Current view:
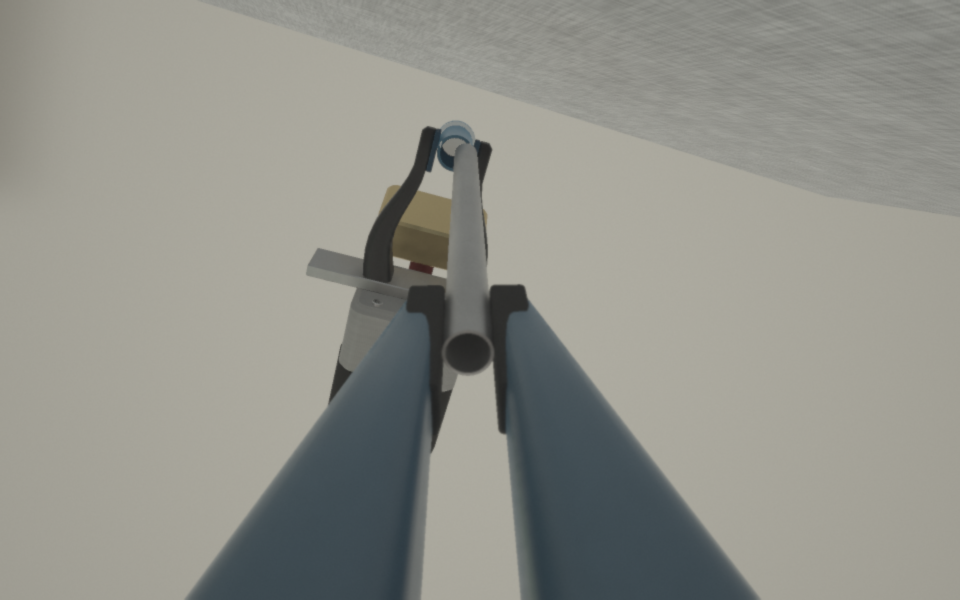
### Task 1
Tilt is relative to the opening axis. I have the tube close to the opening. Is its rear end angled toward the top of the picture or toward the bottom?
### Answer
Bottom
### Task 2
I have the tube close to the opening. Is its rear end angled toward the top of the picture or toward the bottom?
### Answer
Bottom
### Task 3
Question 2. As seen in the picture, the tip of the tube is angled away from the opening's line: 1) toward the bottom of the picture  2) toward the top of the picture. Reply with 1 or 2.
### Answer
2
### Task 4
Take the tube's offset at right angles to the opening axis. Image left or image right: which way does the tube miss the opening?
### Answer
Image right
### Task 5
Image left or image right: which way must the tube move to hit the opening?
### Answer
Image left
